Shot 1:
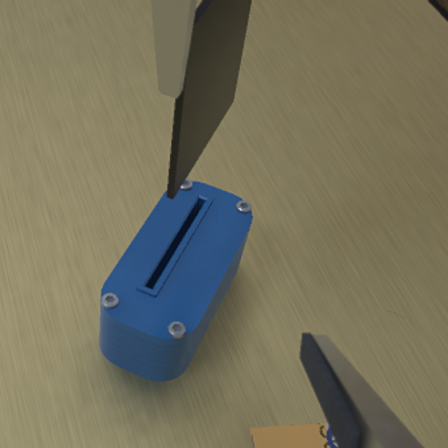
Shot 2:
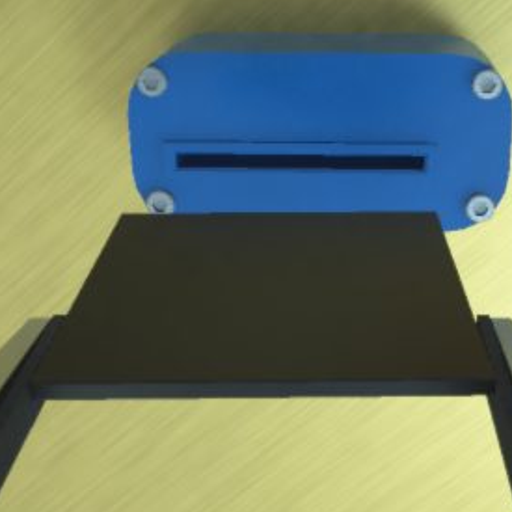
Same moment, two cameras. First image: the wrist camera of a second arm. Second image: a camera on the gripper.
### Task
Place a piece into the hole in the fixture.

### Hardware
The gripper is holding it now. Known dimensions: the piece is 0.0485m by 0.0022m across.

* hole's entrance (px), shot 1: [177, 239]
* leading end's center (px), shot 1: [202, 146]
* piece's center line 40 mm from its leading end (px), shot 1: [218, 29]
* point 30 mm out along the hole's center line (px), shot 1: [188, 177]
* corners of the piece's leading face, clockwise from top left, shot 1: [227, 99], [233, 101], [173, 200], [166, 197]
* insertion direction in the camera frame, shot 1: [-0.08, 0.58, 0.81]
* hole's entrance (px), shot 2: [299, 162]
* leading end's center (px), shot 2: [279, 218]
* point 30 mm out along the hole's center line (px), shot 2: [286, 208]
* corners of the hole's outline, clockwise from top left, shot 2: [175, 154], [424, 156], [424, 170], [175, 168]
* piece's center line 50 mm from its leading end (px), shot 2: [266, 369]
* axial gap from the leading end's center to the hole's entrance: 44.0 mm
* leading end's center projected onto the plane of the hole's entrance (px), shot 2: [300, 148]
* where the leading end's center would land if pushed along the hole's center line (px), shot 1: [184, 242]
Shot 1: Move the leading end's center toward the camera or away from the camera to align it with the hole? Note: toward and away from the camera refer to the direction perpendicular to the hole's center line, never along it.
away
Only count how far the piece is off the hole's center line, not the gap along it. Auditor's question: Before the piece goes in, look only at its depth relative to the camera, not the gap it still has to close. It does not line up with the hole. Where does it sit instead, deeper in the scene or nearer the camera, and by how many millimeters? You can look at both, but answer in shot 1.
Nearer the camera, 0.9 mm
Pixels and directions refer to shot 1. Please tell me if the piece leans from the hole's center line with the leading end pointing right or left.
right
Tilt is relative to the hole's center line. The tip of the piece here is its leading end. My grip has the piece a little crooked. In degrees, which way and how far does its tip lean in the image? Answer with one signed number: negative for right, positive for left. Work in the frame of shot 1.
-2.0°
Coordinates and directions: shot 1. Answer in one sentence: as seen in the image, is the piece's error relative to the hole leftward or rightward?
Its error is rightward.
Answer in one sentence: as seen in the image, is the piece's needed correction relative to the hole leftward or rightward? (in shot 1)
Its needed correction is leftward.
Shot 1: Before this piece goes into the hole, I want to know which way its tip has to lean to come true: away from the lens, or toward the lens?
Toward the lens
